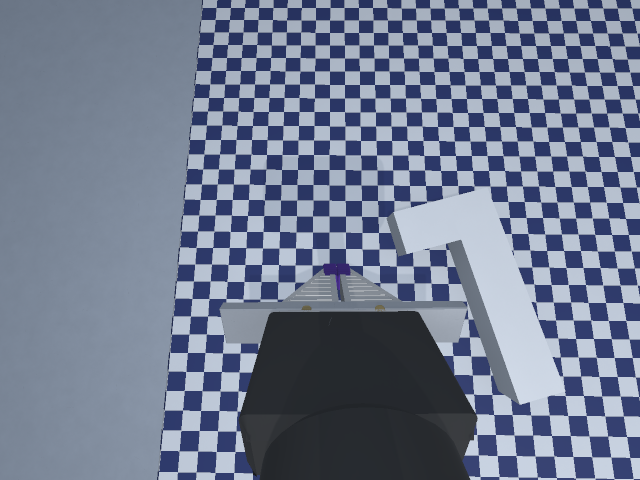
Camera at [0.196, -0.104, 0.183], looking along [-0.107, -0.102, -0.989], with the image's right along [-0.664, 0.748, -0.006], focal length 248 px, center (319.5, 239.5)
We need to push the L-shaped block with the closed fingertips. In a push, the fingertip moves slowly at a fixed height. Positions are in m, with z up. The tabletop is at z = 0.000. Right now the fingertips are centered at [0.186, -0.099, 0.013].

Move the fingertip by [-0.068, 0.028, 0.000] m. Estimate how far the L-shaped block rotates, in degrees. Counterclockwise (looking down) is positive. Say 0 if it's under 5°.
-19

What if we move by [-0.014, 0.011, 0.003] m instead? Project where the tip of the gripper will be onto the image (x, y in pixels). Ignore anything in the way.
[362, 264]

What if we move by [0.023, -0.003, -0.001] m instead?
[310, 292]
